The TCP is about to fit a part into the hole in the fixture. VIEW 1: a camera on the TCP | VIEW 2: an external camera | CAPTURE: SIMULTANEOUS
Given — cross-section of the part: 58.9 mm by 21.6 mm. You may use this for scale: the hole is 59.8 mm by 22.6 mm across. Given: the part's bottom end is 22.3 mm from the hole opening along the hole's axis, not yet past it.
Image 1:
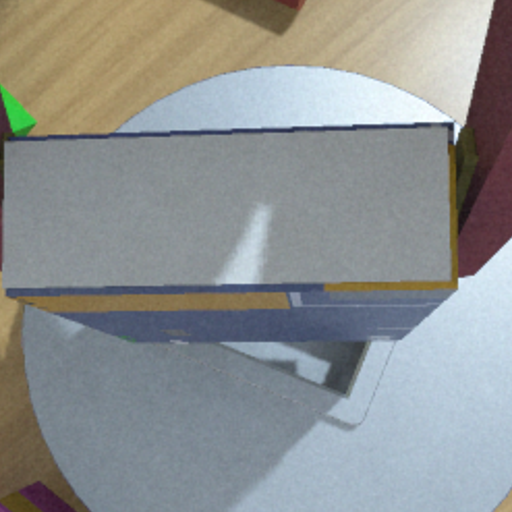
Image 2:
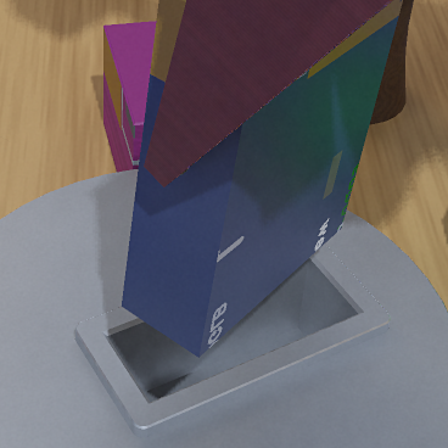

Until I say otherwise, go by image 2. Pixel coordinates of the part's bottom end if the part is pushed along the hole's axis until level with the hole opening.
[230, 331]

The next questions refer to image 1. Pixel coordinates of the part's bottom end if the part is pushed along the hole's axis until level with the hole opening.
[264, 302]

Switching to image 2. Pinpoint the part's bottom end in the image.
[237, 267]

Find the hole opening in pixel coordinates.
[235, 322]

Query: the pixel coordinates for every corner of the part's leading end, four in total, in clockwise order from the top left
[125, 310], [271, 193], [336, 230], [196, 357]

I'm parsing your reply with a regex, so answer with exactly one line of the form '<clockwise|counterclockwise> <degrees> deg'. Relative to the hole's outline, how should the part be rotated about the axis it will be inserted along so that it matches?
clockwise 23 deg

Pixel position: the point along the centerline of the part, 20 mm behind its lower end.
[250, 202]

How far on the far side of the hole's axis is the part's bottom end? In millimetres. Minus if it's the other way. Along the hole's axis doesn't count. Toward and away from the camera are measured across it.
-3.2

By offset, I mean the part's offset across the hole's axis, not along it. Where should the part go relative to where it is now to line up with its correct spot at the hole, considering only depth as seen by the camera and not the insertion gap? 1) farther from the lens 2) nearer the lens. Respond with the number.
1

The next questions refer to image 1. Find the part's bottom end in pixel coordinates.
[265, 293]

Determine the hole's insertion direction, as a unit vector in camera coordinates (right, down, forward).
[0.01, 0.04, 1.00]

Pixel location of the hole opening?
[251, 306]

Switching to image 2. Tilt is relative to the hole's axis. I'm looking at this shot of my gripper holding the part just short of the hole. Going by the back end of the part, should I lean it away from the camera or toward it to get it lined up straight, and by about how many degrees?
Toward the camera, 3°

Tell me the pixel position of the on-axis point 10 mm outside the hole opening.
[238, 294]

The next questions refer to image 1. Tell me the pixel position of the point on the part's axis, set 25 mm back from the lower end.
[257, 276]

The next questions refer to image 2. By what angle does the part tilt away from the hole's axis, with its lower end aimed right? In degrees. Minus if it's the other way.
-4

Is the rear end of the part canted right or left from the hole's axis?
Right

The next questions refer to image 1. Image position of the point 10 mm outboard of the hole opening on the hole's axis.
[251, 303]
